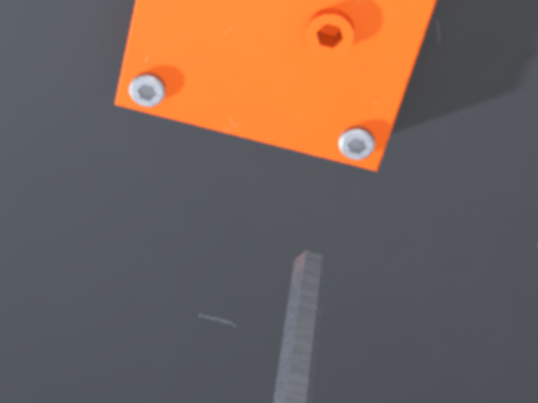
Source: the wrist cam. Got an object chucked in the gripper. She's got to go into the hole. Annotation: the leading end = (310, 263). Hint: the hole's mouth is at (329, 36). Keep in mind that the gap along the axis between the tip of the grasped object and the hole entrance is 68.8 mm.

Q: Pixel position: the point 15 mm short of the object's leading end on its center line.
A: (301, 332)
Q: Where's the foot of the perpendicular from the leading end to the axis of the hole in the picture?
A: (309, 262)
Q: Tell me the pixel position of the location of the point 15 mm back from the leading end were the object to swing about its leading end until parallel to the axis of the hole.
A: (304, 335)
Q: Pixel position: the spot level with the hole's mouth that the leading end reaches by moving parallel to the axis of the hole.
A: (330, 36)
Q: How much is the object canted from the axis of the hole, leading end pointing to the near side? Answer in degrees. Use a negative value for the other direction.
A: -2.0
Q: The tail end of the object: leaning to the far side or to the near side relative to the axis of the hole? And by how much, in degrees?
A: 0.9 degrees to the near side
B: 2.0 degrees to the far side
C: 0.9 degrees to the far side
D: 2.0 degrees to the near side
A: D
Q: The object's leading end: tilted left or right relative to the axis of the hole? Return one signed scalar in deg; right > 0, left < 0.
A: 1.2
